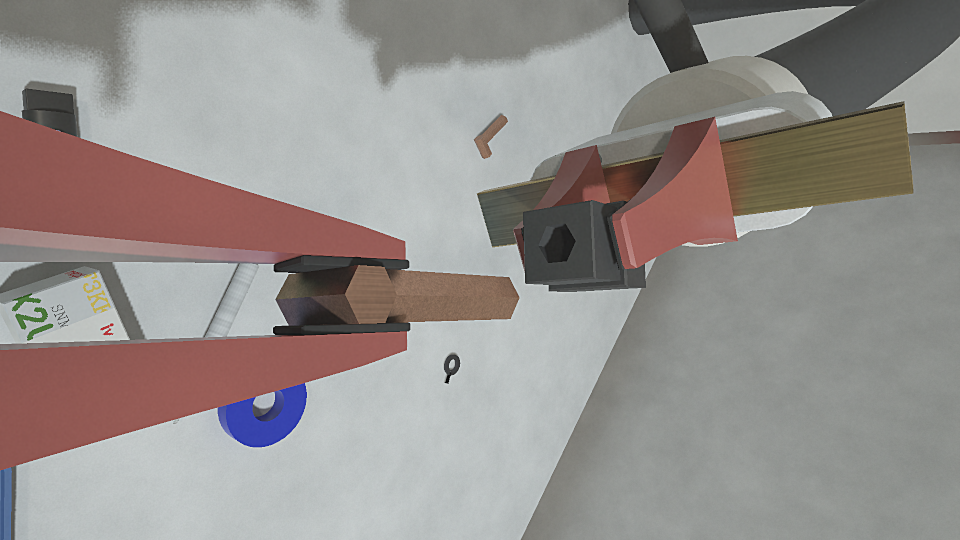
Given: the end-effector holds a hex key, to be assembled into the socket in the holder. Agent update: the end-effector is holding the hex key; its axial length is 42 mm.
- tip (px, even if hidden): [502, 298]
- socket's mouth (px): [556, 243]
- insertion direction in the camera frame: [0.63, 0.05, 0.77]
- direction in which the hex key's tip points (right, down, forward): [0.64, 0.05, 0.77]
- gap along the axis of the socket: 20.5 mm
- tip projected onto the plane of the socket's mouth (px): [556, 299]
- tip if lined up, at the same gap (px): [502, 234]
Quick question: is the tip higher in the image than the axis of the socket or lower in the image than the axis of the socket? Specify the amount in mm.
12.8 mm lower
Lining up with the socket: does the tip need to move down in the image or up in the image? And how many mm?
12.8 mm up
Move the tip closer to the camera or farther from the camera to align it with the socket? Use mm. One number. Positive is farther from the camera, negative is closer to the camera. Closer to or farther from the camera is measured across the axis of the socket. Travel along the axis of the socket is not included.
1.2
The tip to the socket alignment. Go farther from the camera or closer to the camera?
farther
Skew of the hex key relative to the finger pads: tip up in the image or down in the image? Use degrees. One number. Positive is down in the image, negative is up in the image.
0
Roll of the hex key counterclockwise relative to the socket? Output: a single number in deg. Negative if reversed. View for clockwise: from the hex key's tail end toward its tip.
0
